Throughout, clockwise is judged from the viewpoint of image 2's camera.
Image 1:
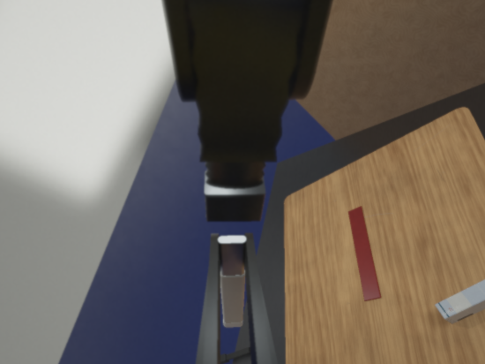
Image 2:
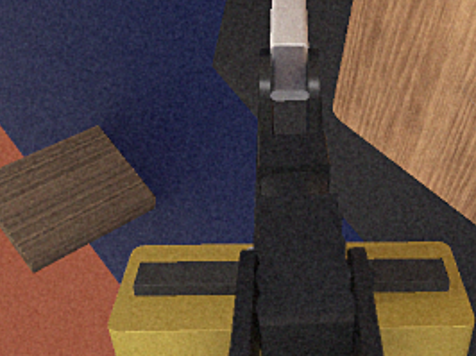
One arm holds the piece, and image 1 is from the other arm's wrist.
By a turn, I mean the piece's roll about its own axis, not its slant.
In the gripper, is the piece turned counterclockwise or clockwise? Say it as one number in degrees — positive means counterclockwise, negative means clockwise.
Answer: 0
